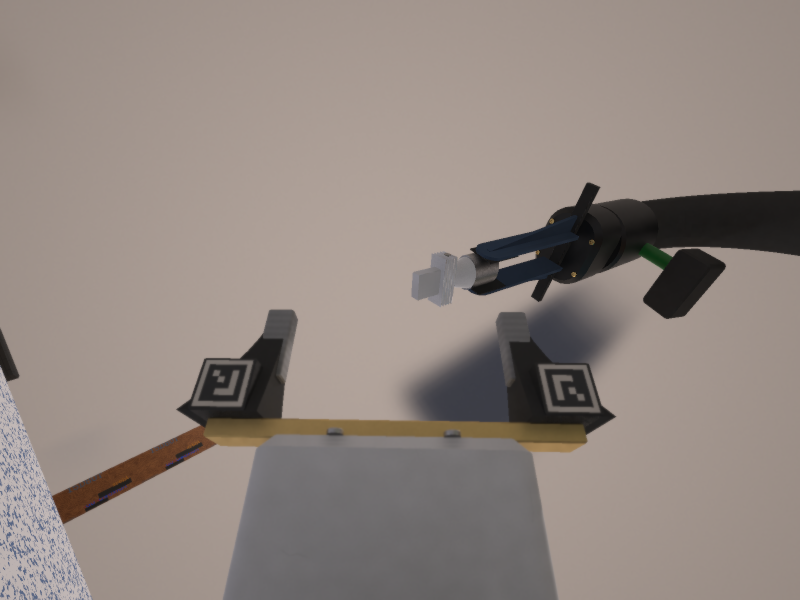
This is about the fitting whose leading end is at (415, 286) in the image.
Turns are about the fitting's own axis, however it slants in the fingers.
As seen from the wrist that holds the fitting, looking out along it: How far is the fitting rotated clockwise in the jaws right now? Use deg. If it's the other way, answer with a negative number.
12
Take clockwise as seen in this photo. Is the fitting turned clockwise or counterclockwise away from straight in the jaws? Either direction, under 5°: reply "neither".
Counterclockwise
